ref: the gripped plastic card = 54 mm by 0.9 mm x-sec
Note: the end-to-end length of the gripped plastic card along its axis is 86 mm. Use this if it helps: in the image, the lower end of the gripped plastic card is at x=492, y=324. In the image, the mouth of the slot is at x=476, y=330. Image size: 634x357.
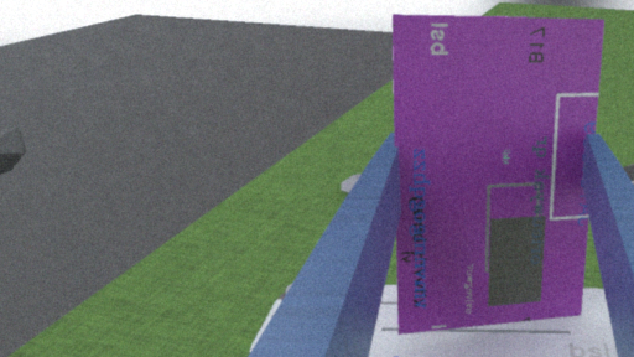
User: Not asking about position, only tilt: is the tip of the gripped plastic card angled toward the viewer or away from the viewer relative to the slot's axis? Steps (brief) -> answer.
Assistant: If it were straight, the gripped plastic card would be seen about 50° from end-on
It's seen about 59° from end-on
Its rear end leans 59 - 50 = 9° away from the viewer, so its tip points toward the viewer
=> Toward
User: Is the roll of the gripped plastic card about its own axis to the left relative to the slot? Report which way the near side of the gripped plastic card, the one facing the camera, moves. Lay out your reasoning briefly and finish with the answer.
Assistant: Across its tip, its midline runs from x=403, y=333 to x=576, y=315
Matched to the slot, that would run from x=403, y=321 to x=581, y=326
So it's rolled about 14° to the right
=> No
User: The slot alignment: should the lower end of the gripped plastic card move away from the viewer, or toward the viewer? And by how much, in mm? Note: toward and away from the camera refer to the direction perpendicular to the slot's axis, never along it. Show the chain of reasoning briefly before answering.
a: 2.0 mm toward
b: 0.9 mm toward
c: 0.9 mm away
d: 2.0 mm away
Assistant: Tip at x=492, y=324, slot at x=476, y=330
Gap along the axis ≈ 1.6 mm
Pushed straight in, it lands at x=492, y=328
Its miss has a component of 2.2 px away from the viewer
Scale that way ≈ 2.35 px/mm
Offset = 2.2 / 2.35 = 0.9 mm
=> b
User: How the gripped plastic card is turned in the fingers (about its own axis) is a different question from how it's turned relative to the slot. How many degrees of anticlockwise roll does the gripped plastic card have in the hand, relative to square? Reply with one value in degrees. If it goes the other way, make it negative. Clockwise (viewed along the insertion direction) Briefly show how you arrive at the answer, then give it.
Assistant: Across its tip, its midline runs from x=403, y=333 to x=576, y=315
Square in the fingers, that would run from x=403, y=322 to x=581, y=326
So it's rolled about 14° anticlockwise
=> 14
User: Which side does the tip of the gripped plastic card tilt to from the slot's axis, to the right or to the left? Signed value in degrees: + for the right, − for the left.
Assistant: -1
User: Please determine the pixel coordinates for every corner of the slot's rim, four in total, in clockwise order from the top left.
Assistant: x=385, y=327, x=566, y=330, x=567, y=333, x=384, y=330
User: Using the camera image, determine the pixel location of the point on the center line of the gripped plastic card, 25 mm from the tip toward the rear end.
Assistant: x=495, y=244
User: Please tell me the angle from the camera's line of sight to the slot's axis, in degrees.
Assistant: 49
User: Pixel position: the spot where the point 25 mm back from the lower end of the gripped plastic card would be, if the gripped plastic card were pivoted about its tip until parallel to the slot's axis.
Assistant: x=494, y=250
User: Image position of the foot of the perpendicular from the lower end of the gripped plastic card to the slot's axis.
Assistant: x=476, y=326
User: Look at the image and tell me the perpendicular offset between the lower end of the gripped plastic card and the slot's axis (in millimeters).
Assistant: 4.9
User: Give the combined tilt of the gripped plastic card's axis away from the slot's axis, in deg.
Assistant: 9
